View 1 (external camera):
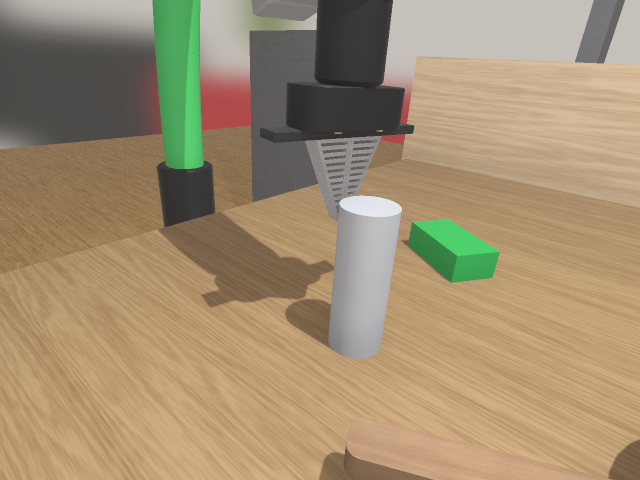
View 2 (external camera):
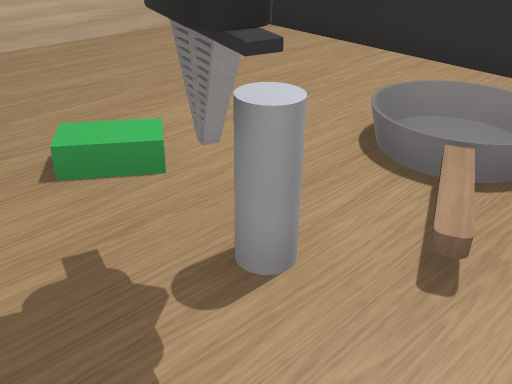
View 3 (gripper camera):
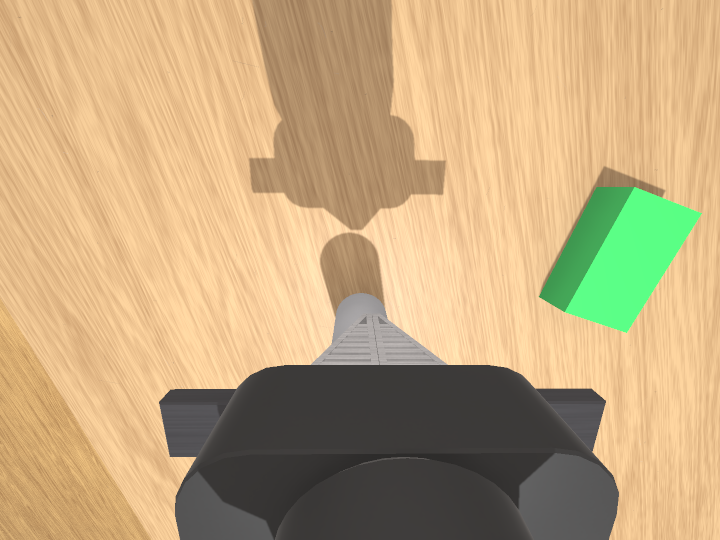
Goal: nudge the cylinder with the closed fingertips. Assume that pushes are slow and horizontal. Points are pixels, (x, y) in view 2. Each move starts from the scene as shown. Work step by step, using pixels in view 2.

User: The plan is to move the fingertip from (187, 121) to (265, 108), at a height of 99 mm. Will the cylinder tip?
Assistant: Center of mass: (267, 181)
The push is 99 mm up, and the edge of the base is 20 mm past the center of mass.
Tipping takes table friction over about 0.2, and most tables have more.
Answer: Yes.

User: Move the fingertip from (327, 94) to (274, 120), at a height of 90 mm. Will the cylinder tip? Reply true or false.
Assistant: Center of mass: (267, 181)
The push is 90 mm up, and the edge of the base is 20 mm past the center of mass.
Tipping takes table friction over about 0.2, and most tables have more.
Answer: true
